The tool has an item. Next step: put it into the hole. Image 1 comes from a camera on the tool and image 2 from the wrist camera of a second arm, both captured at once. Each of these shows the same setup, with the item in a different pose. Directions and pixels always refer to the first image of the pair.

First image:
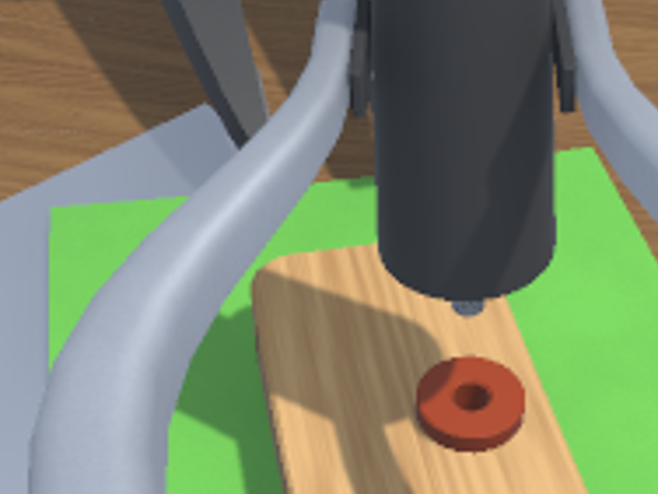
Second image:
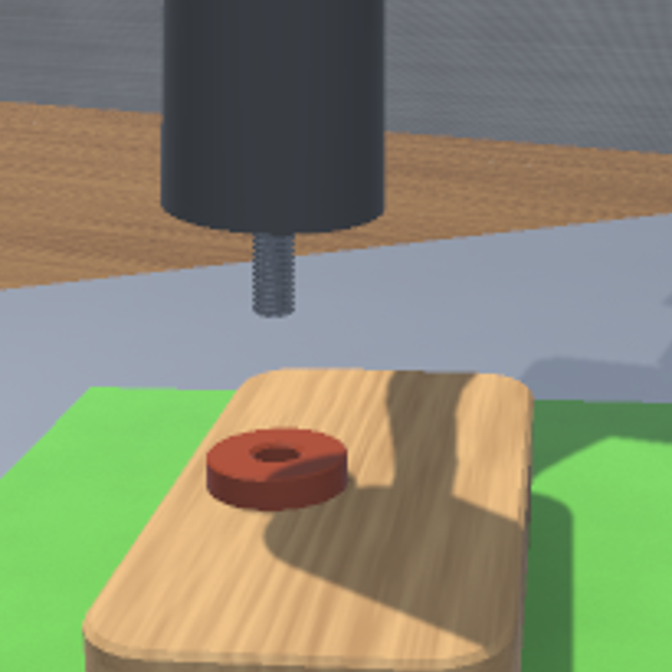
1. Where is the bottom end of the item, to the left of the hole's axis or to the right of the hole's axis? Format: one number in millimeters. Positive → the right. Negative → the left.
-1.7
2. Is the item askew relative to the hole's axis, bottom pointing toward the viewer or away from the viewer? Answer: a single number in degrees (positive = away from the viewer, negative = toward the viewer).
-2
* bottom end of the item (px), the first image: (468, 306)
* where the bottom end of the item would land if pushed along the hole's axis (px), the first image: (462, 384)
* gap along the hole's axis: 22.3 mm

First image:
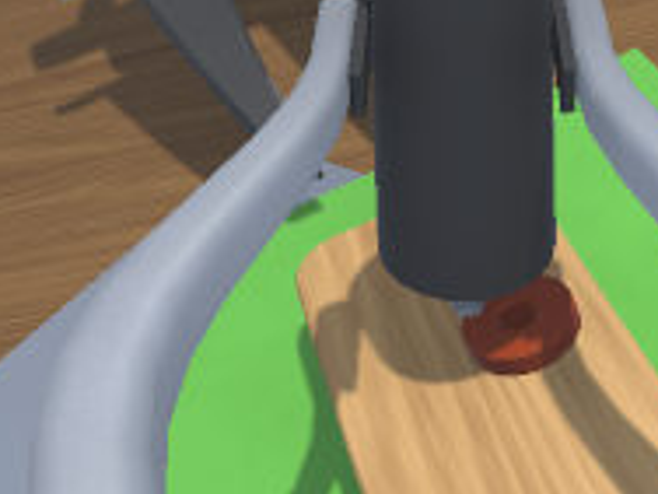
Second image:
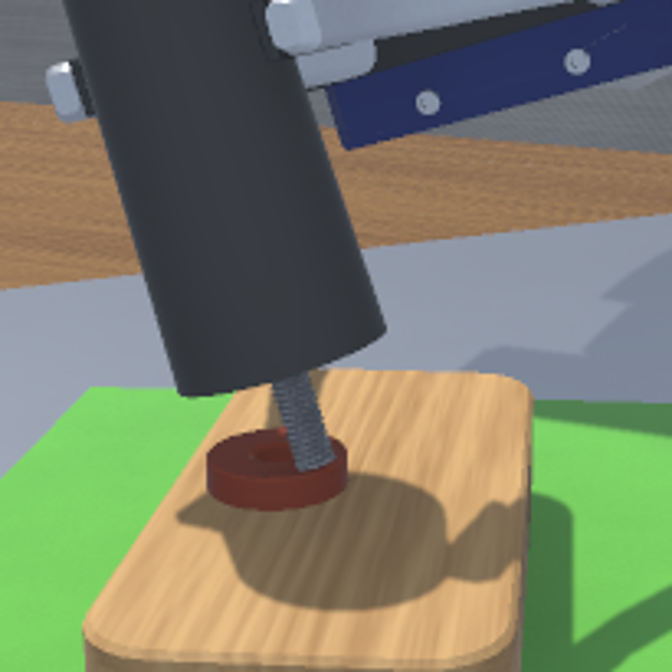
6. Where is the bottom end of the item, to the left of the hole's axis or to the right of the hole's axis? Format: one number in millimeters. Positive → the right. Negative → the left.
-7.1
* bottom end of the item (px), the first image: (468, 306)
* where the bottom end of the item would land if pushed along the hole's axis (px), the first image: (470, 309)
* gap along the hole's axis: 1.0 mm

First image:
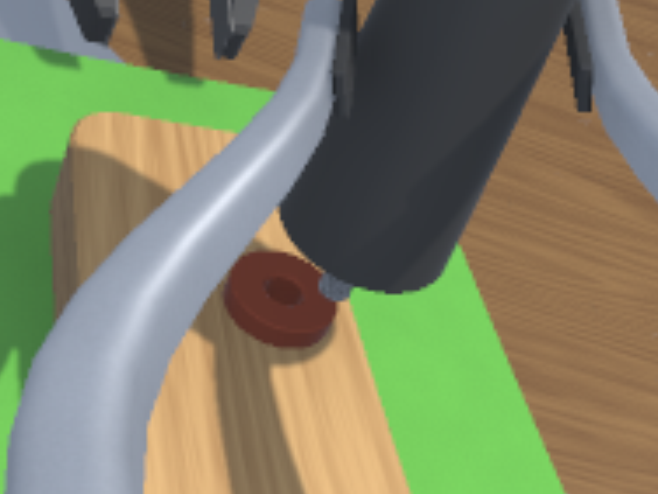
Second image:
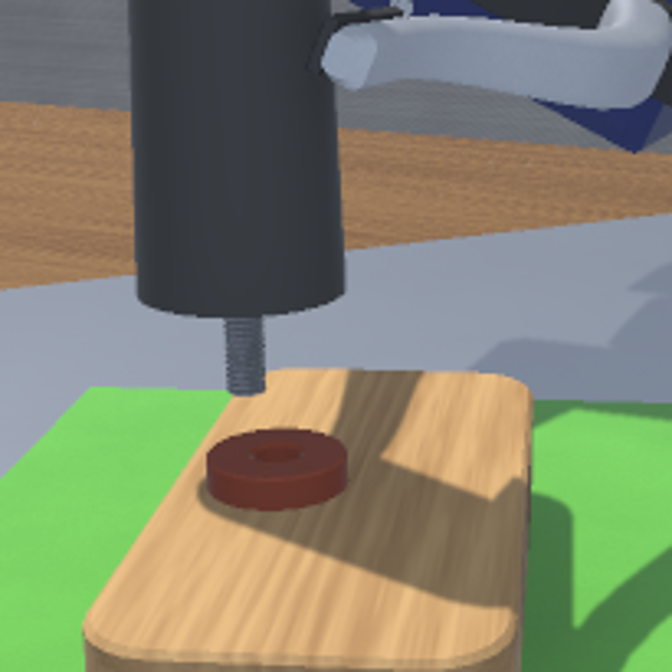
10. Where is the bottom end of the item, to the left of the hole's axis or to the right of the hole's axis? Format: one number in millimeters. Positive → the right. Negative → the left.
7.8
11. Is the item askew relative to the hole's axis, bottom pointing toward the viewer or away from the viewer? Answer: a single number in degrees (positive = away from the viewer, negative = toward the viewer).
0
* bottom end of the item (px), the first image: (333, 290)
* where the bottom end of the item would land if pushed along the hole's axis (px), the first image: (320, 316)
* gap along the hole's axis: 7.2 mm

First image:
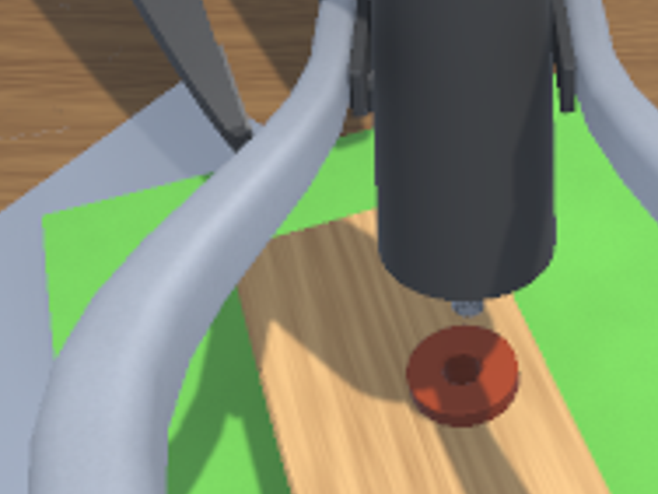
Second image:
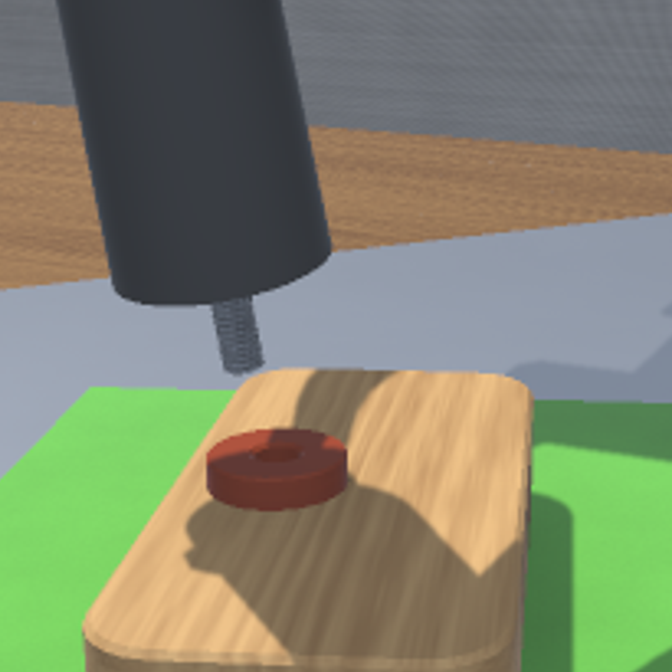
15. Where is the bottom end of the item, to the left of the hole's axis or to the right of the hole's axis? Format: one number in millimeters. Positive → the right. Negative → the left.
3.1
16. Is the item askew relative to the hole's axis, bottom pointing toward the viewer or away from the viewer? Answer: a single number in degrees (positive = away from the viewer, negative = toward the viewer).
-8
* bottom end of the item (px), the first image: (468, 306)
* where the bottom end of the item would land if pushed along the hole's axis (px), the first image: (475, 350)
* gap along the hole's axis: 14.0 mm

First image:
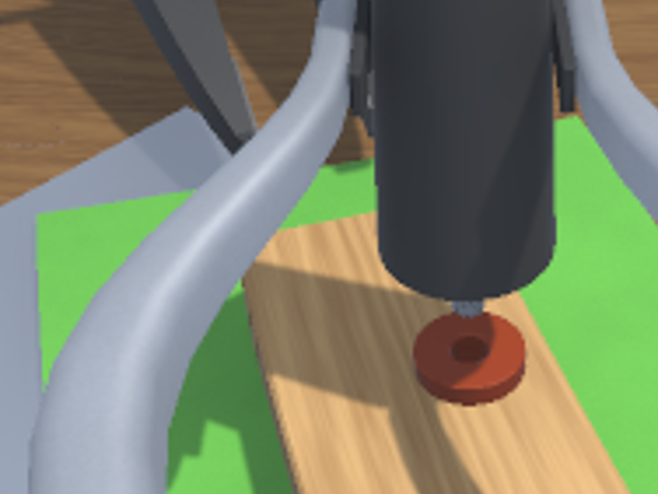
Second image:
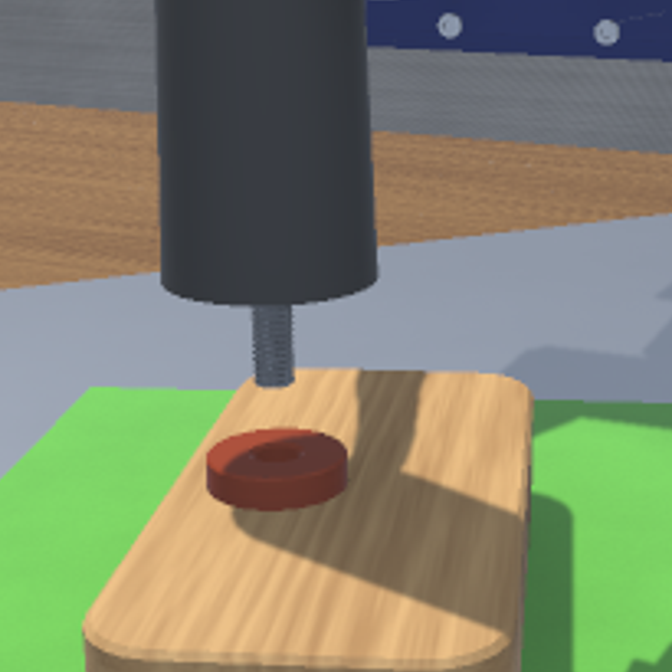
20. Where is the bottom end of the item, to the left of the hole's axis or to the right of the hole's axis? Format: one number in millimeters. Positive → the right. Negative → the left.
0.0
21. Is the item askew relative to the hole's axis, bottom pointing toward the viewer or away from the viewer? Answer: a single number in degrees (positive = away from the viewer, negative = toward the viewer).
0
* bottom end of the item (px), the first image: (468, 306)
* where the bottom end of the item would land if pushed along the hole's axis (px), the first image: (469, 347)
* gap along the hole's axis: 10.7 mm

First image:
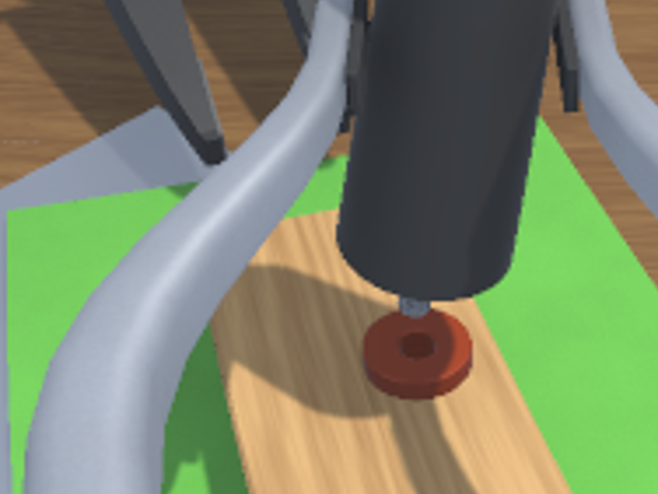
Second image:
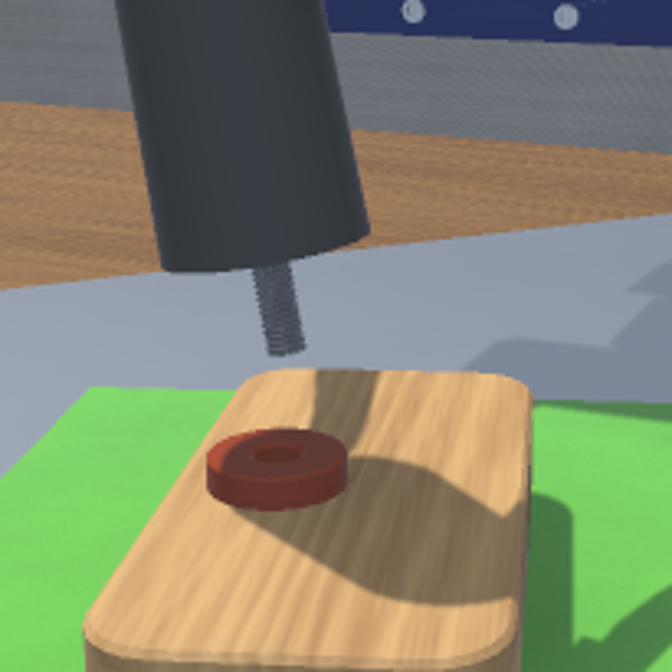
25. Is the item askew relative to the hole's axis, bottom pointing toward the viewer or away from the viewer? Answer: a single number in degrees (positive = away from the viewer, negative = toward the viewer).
0
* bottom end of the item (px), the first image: (413, 306)
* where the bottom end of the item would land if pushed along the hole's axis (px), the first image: (417, 359)
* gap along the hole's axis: 14.1 mm
